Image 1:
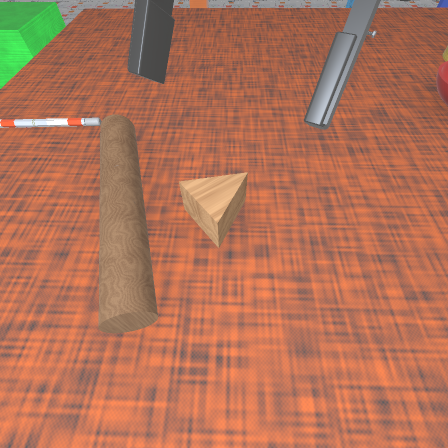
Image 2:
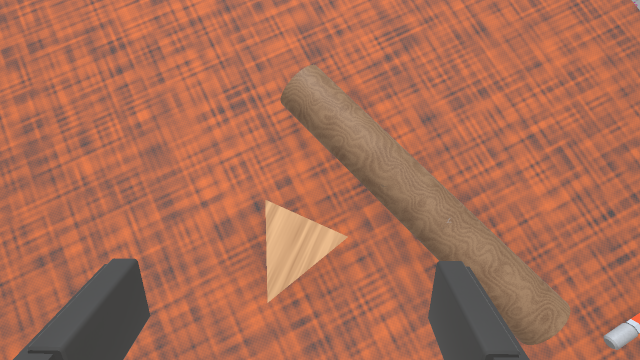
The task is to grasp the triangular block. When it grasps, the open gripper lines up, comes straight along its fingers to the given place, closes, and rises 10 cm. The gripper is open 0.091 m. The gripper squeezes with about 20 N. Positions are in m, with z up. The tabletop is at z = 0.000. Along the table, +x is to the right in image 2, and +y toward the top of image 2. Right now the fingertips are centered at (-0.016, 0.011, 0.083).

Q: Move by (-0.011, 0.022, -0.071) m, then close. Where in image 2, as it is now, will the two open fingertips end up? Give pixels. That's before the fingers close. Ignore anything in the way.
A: (194, 233) and (366, 235)

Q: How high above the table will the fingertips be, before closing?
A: 0.012 m

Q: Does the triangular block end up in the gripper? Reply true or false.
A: true

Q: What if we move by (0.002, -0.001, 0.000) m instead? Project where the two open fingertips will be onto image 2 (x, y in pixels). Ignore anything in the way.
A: (151, 290) and (438, 292)
